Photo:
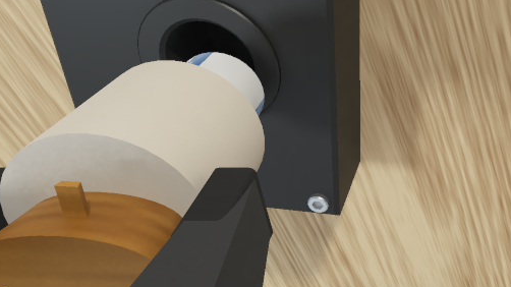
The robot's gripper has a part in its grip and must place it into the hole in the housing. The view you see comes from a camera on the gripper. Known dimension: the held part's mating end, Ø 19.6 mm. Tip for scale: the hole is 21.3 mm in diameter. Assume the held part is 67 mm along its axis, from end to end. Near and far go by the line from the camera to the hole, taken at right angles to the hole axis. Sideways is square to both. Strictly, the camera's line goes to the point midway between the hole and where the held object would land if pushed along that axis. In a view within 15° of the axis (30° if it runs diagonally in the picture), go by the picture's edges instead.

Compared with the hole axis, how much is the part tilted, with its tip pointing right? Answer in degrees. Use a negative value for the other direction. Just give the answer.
0
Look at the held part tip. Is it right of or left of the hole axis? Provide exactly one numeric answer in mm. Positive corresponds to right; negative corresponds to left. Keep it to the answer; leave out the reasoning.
6
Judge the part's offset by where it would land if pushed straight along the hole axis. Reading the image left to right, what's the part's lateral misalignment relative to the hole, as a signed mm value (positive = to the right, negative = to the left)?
+6 mm
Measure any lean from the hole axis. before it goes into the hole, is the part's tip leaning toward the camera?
no
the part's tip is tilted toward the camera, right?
no
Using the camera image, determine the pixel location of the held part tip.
(223, 90)
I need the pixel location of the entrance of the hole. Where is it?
(209, 64)
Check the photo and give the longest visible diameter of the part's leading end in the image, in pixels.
85
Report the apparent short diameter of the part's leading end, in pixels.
67
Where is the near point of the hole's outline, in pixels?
(234, 37)
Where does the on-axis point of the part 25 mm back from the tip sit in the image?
(182, 137)
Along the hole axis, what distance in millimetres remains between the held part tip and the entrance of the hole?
5 mm
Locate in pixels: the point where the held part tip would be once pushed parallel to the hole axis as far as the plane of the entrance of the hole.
(231, 80)
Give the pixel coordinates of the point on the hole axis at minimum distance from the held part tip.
(199, 73)
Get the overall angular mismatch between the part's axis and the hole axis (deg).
6
